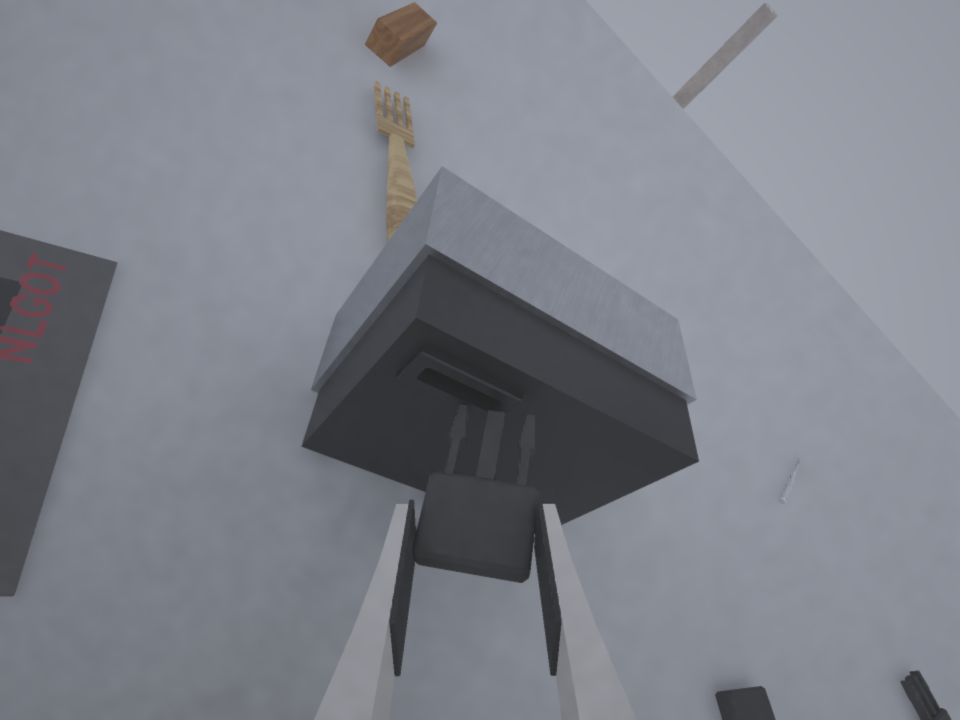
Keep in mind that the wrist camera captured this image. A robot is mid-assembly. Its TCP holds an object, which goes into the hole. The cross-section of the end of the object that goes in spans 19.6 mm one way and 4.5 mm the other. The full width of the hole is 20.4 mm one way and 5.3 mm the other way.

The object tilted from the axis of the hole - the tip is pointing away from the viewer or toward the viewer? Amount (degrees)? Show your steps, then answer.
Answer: If it were straight, the object would be seen about 55° from end-on
It's seen about 59° from end-on
Its tail end leans 59 - 55 = 4° away from the viewer, so its tip points toward the viewer
=> 4 degrees toward

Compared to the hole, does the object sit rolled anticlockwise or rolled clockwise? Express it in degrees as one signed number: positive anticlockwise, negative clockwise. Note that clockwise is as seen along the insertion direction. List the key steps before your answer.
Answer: Across its tip, its midline runs from (459, 409) to (534, 420)
Matched to the hole, that would run from (465, 399) to (526, 429)
So it's rolled about 34° anticlockwise
=> 34

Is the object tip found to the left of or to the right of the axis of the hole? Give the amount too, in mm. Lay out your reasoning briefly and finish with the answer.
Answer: Tip at (496, 414), hole at (459, 390)
Gap along the axis ≈ 1.2 mm
Pushed straight in, it lands at (497, 410)
Its miss has a component of 38.8 px to the right
Scale that way ≈ 4.32 px/mm
Offset = 38.8 / 4.32 = 9.0 mm
=> 9.0 mm right

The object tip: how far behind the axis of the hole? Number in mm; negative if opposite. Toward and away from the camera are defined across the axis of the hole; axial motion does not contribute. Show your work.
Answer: Tip at (496, 414), hole at (459, 390)
Gap along the axis ≈ 1.2 mm
Pushed straight in, it lands at (497, 410)
Its miss has a component of 16.9 px away from the viewer
Scale that way ≈ 2.54 px/mm
Offset = 16.9 / 2.54 = 6.7 mm
=> 6.7

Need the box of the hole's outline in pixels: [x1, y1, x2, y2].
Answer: [414, 366, 503, 412]

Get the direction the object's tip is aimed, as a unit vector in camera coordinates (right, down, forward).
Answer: [0.17, -0.79, 0.59]

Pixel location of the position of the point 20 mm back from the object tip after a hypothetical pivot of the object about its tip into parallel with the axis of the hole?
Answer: (492, 493)

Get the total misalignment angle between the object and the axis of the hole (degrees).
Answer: 7
